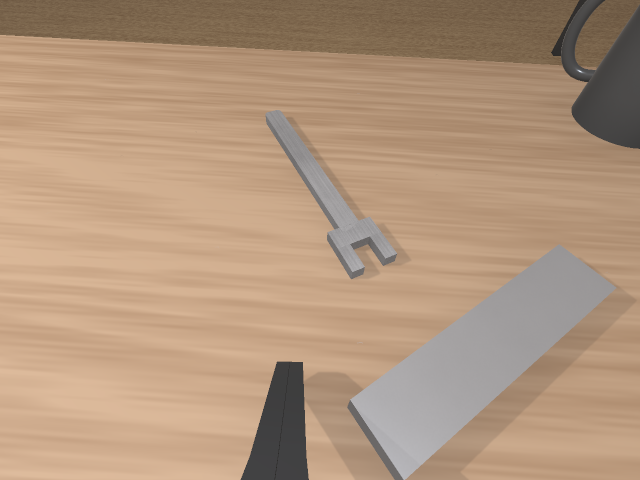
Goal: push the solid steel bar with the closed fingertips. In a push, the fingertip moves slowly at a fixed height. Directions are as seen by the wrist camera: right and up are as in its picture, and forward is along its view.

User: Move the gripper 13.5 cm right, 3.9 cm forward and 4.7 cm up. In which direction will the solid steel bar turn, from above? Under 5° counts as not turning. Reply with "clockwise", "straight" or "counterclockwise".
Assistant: straight

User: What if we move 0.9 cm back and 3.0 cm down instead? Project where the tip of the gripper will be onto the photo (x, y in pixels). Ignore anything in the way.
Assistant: [288, 445]

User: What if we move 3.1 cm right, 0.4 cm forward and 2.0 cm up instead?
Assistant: [354, 325]

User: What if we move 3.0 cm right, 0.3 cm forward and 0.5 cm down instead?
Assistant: [354, 378]

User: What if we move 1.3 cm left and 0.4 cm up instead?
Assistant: [262, 361]

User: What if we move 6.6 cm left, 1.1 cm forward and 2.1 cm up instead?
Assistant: [160, 320]
